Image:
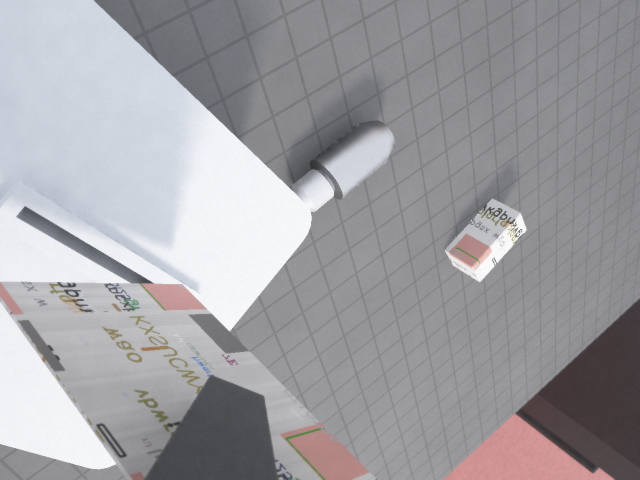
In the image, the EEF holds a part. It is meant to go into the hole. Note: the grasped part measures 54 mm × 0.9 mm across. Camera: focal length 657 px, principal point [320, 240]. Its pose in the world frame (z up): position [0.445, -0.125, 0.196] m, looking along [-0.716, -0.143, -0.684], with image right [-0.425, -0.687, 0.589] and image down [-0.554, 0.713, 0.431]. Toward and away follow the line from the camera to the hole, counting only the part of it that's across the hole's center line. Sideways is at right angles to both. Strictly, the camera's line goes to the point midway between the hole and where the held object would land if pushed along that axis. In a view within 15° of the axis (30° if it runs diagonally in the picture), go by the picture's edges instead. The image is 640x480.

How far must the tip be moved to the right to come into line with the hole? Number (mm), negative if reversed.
5
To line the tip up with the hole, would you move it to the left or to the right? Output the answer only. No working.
Right
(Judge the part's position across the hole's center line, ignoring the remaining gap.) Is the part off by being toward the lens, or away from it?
Toward the lens, 4 mm.
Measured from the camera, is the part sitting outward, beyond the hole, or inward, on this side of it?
Inward
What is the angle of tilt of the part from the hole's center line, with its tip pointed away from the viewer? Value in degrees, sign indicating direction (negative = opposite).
-11
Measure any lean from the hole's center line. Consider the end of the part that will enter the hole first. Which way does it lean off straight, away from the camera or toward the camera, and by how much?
Toward the camera, 11°
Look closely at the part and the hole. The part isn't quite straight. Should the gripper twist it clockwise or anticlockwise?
clockwise
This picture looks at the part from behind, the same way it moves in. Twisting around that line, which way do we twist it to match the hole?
Clockwise.
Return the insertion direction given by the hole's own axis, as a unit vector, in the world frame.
[0.00, 0.00, -1.00]
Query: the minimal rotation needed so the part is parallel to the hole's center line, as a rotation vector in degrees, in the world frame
[-1, 11, 0]
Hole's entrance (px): [111, 264]
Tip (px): [97, 283]
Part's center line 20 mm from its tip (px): [140, 332]
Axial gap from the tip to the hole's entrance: 9 mm
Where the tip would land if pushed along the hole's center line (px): [85, 267]
